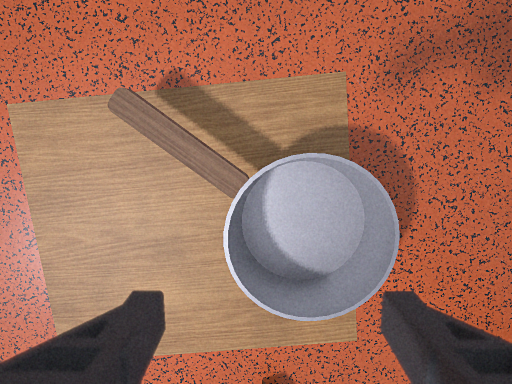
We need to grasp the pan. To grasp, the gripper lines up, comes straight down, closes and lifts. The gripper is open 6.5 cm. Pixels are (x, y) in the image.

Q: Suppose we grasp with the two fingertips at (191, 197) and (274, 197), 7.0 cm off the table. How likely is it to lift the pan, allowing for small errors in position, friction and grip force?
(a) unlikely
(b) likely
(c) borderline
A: a
